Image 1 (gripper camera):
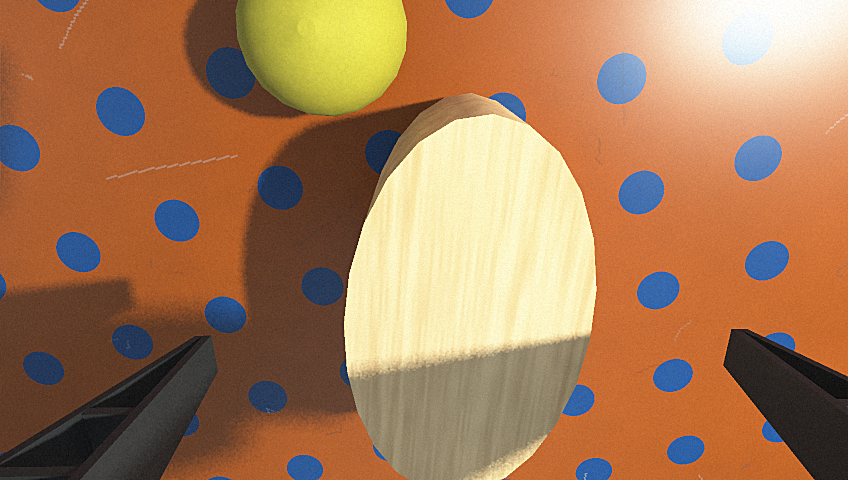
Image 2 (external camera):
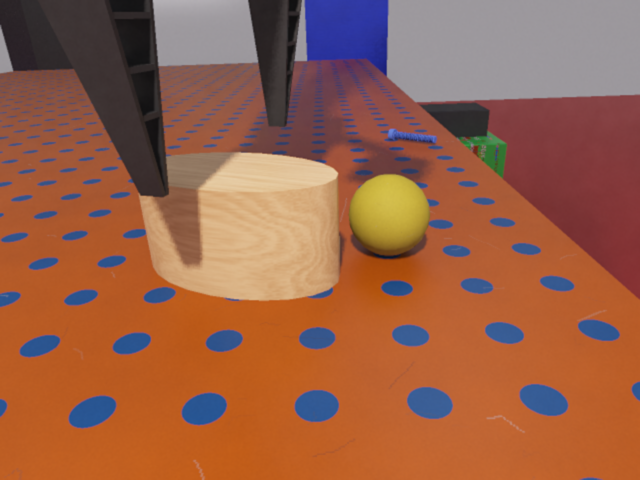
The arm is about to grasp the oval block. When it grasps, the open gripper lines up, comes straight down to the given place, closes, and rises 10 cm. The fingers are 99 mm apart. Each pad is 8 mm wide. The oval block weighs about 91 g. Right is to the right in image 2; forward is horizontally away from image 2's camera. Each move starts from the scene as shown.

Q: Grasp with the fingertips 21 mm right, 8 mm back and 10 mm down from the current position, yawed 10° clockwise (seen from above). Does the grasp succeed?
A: Yes.

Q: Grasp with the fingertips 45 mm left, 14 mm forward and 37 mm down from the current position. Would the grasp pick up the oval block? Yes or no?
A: No

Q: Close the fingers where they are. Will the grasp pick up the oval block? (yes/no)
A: no

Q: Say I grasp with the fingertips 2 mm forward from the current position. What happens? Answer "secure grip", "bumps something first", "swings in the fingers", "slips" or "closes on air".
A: closes on air

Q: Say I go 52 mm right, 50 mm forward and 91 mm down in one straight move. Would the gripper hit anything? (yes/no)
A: yes

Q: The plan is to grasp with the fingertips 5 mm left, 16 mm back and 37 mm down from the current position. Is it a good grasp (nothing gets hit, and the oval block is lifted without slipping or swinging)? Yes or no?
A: Yes

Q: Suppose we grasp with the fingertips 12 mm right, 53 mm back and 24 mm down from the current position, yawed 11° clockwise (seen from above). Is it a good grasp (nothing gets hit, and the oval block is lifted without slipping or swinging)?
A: No

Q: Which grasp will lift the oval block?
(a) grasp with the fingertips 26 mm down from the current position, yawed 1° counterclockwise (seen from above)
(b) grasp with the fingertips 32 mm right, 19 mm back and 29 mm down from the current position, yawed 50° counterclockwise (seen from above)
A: (a)

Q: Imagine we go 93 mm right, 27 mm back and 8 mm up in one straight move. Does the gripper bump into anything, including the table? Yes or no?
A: No

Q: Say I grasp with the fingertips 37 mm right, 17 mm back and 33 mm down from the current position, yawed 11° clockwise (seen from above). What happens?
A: A finger hits the ball on the way in.

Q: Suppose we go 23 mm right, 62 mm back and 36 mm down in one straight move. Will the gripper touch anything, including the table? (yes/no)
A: yes
